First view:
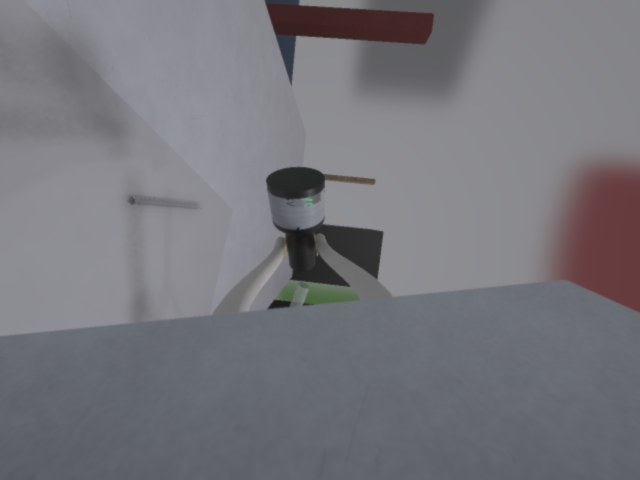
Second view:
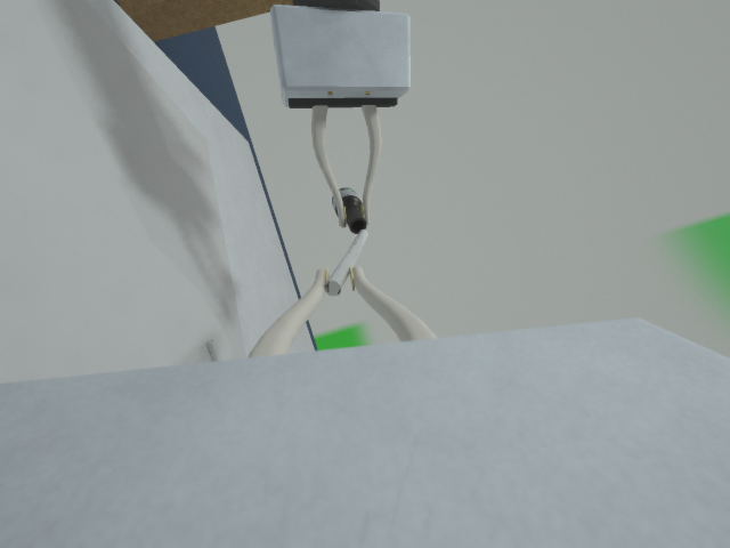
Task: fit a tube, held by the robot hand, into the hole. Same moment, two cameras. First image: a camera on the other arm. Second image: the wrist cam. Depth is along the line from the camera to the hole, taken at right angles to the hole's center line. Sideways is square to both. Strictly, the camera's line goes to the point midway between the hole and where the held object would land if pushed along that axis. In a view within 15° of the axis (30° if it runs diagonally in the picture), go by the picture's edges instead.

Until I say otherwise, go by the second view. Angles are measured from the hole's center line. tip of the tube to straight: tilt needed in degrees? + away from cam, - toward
-26°
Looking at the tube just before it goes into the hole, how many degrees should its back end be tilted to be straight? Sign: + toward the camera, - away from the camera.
-26°
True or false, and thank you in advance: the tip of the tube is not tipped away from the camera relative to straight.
False
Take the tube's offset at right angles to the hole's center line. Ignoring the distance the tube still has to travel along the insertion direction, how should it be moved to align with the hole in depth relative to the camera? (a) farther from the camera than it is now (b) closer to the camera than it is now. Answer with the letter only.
a
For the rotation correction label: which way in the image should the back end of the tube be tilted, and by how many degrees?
Right, 12°
